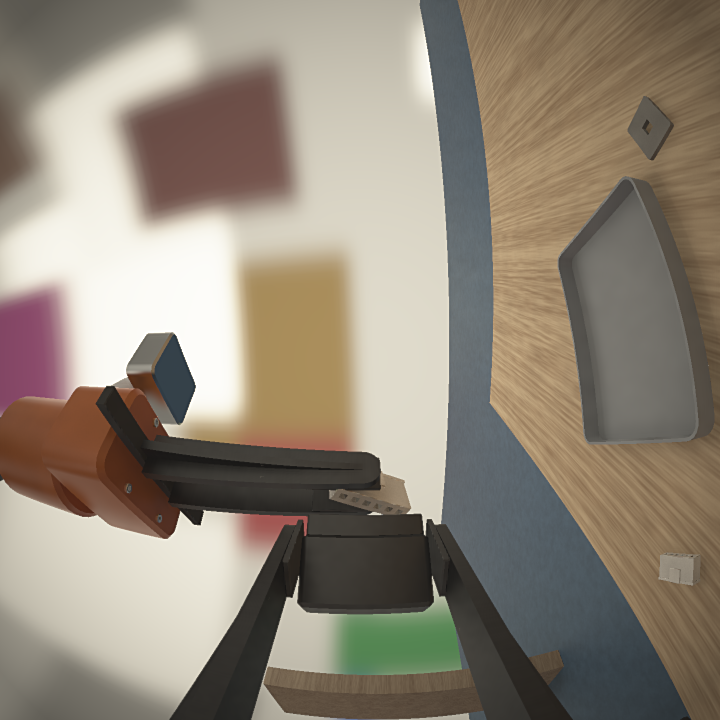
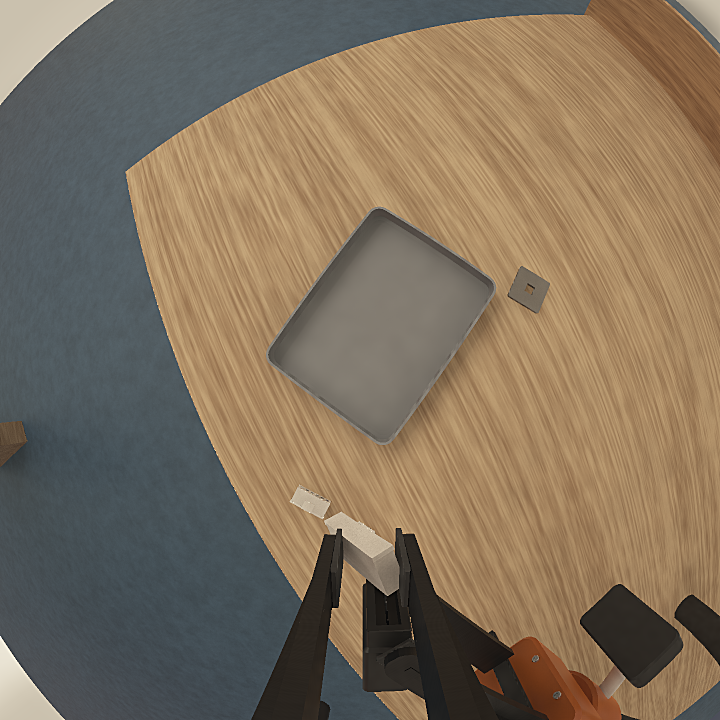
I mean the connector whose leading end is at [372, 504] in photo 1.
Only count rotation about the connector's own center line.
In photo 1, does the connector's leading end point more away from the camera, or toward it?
Toward
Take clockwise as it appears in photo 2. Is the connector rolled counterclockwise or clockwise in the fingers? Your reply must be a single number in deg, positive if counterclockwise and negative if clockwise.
31
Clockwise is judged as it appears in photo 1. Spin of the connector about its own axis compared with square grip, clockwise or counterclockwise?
Clockwise
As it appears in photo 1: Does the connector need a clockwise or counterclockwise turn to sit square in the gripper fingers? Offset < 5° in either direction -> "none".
Counterclockwise
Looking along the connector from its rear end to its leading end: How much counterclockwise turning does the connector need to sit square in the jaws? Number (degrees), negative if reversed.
-31
